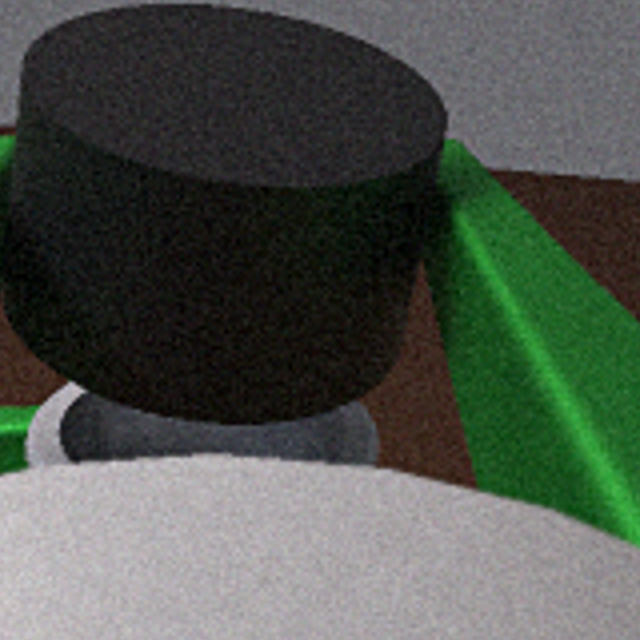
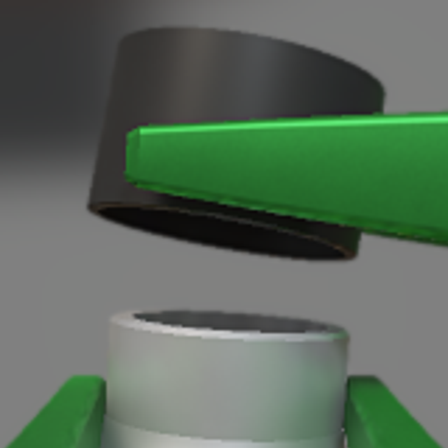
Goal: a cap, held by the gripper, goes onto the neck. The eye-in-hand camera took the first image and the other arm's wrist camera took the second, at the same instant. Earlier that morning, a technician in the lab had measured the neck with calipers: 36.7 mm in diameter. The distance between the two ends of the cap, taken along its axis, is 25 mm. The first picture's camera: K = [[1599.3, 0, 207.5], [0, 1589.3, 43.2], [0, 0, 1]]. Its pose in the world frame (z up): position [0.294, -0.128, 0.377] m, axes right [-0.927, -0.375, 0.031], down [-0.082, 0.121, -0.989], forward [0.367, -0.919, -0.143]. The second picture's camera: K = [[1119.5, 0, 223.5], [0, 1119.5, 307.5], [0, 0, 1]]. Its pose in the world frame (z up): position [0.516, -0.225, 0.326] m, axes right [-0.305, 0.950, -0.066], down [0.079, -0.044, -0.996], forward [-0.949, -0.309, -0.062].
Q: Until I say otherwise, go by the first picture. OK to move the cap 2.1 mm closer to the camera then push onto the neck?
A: Not yet. Swing the cap's rear end 7 degrees left and 7 degrees farther from the camera, pivoting on its leading end. Then make that move, and push it straight on.
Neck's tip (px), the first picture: [202, 426]
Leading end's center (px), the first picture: [203, 303]
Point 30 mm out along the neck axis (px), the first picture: [203, 157]
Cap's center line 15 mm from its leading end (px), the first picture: [222, 176]
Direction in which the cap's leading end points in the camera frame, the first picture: [-0.12, 0.91, 0.38]
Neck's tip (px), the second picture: [230, 321]
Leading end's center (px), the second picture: [221, 235]
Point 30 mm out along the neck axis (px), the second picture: [242, 124]
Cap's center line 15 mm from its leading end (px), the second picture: [238, 139]
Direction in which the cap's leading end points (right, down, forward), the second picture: [-0.18, 0.98, -0.05]
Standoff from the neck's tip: 13.1 mm
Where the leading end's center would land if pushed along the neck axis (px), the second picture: [216, 320]
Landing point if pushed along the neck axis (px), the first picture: [203, 416]
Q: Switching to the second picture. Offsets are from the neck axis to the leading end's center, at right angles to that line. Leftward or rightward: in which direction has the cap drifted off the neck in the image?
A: Leftward
